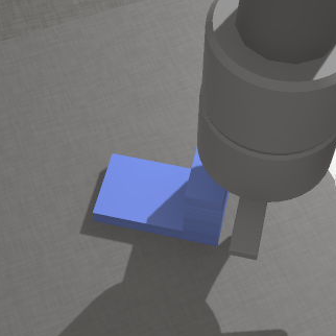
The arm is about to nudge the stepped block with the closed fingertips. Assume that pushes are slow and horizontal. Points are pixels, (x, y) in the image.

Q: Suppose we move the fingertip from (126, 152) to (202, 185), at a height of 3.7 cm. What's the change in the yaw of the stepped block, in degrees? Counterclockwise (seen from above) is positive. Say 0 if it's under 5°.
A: 0
